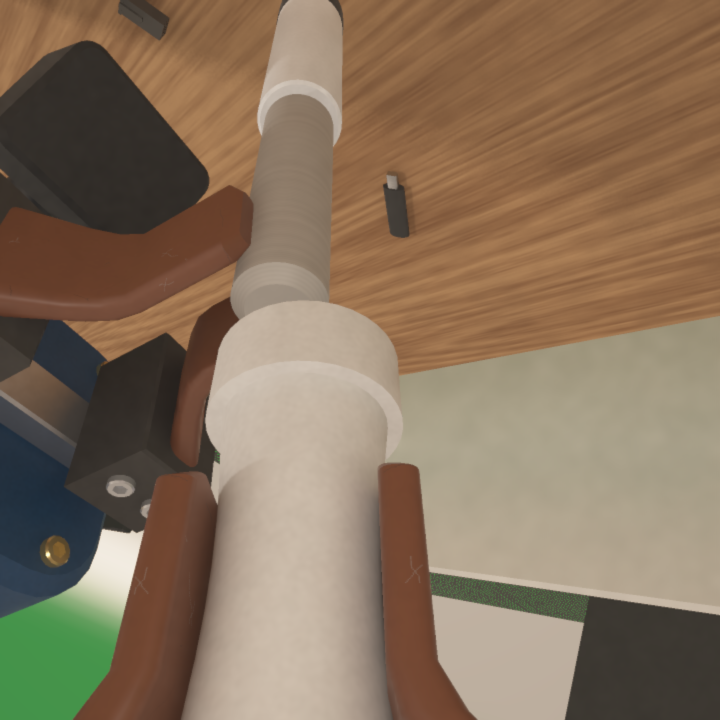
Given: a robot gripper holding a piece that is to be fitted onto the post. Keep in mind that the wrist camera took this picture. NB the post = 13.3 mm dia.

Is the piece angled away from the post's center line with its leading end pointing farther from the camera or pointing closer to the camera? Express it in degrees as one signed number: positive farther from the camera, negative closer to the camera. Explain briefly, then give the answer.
If it were straight, the piece would be seen about 46° from end-on
It's seen about 46° from end-on
Its tail end leans 46 - 46 = 0°
Final answer: 0
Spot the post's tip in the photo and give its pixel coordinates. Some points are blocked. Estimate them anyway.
[278, 311]
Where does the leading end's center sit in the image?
[308, 367]
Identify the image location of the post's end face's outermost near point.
[280, 284]
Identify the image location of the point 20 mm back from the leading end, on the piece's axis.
[300, 511]
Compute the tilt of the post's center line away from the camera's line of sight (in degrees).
41
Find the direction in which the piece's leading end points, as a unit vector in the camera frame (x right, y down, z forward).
[-0.02, -0.70, 0.71]
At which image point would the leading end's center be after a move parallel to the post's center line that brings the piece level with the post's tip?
[311, 313]
